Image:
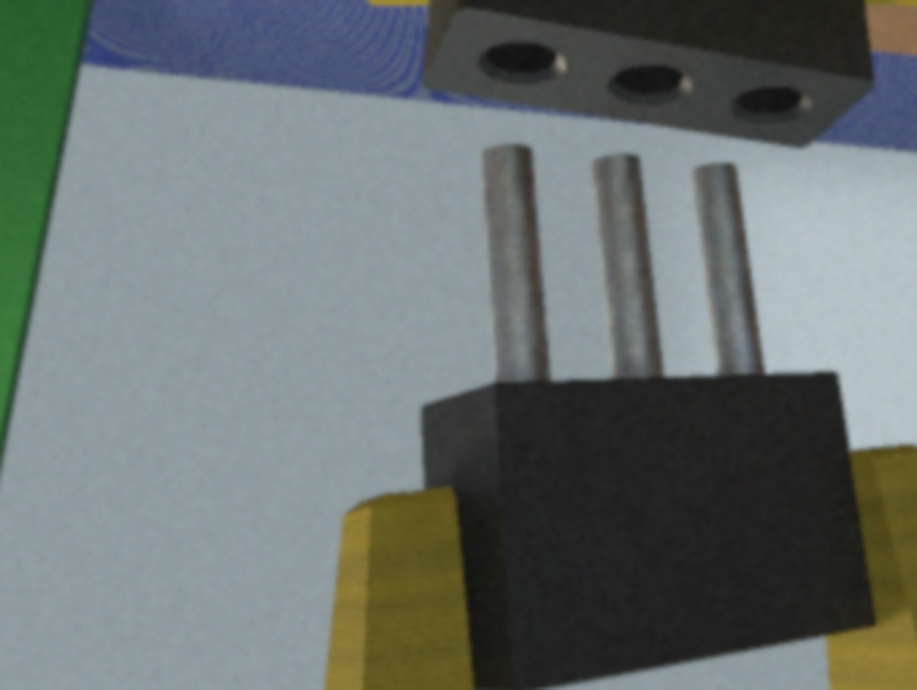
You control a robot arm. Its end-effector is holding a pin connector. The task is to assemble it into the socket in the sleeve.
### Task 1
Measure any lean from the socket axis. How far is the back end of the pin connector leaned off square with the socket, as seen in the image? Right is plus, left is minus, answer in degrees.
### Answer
6°

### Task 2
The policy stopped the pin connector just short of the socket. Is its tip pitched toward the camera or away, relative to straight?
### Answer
Its tip is pitched toward the camera.

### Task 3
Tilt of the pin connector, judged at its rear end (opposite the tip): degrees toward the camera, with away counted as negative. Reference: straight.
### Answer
-10°

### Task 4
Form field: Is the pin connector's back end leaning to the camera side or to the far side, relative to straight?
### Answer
The back end leans 10° to the far side.

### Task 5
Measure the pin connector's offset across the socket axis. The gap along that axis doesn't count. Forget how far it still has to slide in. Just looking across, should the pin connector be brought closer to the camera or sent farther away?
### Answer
closer

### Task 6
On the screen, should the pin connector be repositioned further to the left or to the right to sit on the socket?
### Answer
It should be repositioned further to the right.
